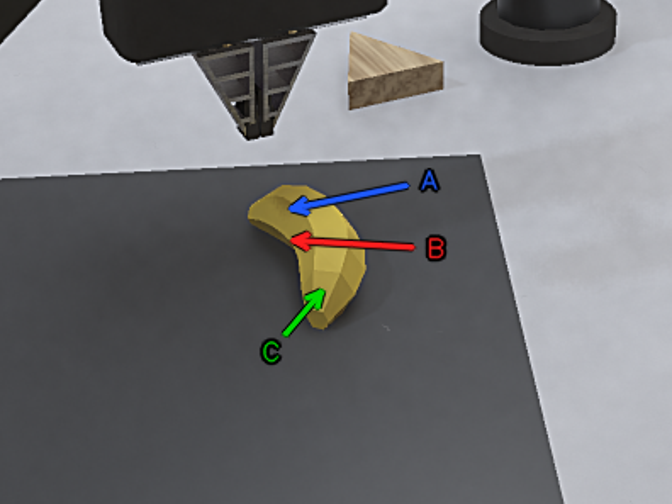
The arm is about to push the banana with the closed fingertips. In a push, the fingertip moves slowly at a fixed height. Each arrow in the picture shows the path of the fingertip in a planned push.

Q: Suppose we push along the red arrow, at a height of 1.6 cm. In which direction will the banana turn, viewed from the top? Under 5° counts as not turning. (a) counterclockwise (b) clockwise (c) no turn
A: b
